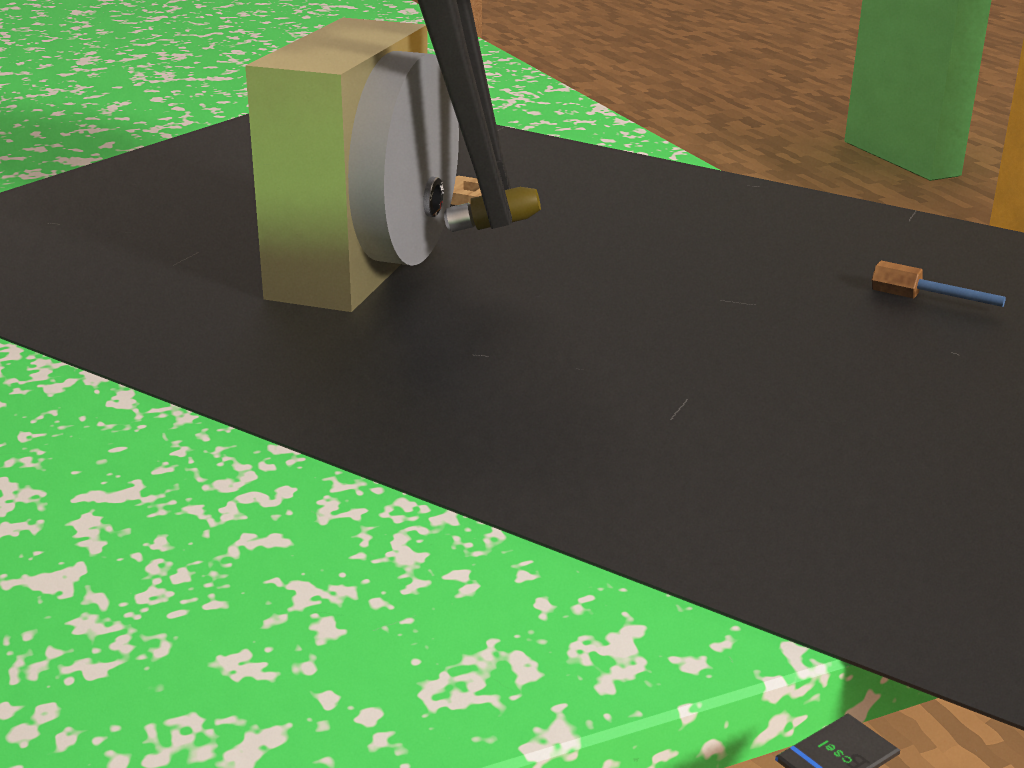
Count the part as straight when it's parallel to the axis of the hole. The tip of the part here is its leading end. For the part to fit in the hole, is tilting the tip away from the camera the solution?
Yes

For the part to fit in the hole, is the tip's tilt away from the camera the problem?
No

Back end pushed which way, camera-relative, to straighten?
Toward the camera.

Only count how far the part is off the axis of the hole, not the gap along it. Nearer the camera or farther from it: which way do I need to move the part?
Farther from it.

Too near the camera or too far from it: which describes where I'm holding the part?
Too near the camera.

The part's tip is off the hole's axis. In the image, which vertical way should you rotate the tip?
Up

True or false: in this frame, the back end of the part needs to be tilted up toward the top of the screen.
False

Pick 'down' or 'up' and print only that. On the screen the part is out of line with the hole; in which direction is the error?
down

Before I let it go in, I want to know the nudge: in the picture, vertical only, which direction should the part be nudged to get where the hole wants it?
Up

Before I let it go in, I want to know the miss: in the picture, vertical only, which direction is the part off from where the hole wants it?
Down
